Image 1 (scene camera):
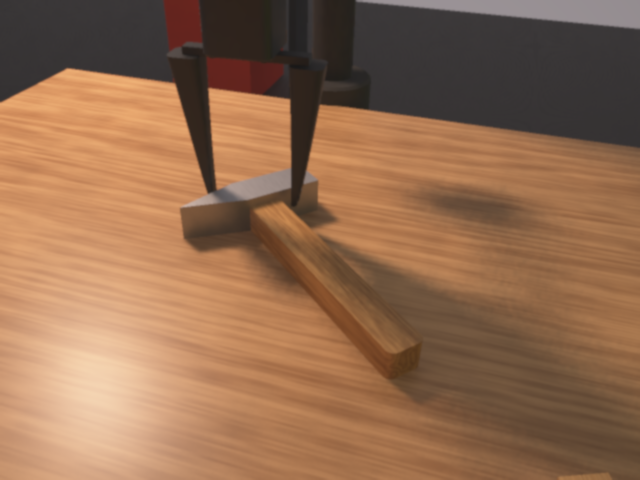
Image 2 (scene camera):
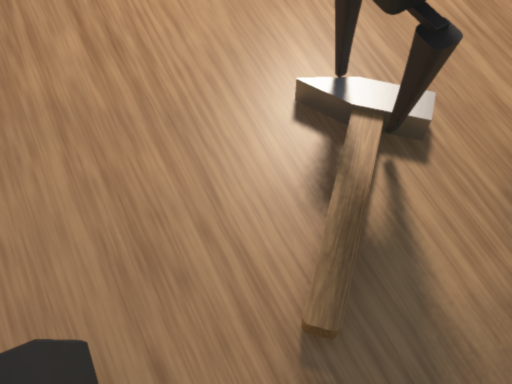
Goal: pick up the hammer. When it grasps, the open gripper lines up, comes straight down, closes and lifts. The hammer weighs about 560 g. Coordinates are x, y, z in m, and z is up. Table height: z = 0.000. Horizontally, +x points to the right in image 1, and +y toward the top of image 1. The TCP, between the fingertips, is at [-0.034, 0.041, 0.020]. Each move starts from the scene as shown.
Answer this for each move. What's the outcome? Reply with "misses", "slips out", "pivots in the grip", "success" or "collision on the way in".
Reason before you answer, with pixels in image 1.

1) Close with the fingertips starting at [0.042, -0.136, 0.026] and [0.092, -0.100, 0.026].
Open fingertips: [368, 366] and [451, 321]
Their height above the table: 0.026 m
Way in: clear.
Between the pads: nothing. They close 0.006 m short of it.
Answer: misses

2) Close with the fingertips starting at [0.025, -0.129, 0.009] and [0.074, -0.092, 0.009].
Open fingertips: [334, 379] and [415, 333]
Their height above the table: 0.009 m
Way in: clear.
The fingers overlap it by 0.012 m from their tips.
Width at the pads: 0.025 m
Once gripped, the pads press on it about 10° from head-on.
Weight: about 560 g
Center of mass: [266, 207], 0.164 m horizontally from the middle of where it's gripped
That's more twist than the pads can resist.
Answer: pivots in the grip
